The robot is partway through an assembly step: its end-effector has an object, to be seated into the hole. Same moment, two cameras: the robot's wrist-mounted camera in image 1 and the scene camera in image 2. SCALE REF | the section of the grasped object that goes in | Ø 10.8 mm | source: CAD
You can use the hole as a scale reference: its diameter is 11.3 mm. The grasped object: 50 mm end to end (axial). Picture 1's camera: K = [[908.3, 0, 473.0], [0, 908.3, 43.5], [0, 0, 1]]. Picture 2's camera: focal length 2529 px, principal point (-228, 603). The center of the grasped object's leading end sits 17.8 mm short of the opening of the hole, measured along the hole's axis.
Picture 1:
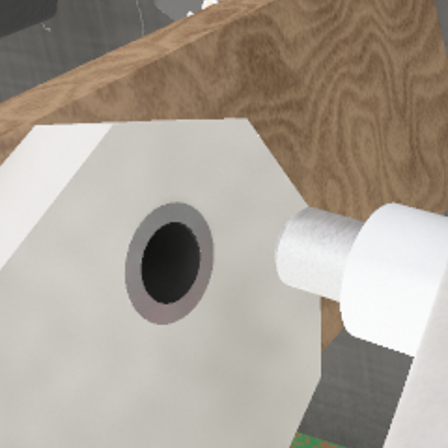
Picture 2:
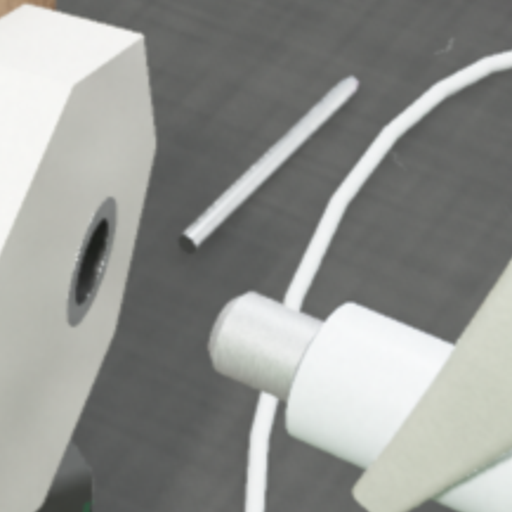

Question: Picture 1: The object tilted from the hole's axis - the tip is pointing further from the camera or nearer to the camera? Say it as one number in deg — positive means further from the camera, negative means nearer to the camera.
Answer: -5

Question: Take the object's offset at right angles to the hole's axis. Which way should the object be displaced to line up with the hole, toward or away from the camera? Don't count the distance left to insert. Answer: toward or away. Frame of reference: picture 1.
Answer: toward

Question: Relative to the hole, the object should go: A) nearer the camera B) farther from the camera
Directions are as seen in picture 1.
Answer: A

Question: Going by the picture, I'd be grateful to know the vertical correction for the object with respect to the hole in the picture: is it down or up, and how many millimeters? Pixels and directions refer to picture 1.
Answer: Down, 3.7 mm
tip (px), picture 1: (291, 243)
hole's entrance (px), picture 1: (171, 262)
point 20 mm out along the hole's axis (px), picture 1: (284, 270)
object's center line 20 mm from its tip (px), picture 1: (418, 281)
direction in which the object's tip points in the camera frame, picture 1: [-0.90, -0.15, 0.42]
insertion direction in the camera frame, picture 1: [-0.89, 0.05, 0.45]
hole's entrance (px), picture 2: (91, 262)
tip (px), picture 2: (224, 327)
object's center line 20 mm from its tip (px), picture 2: (367, 389)
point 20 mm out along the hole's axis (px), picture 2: (243, 306)
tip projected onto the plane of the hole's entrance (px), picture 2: (92, 287)
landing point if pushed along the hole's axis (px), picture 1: (194, 237)
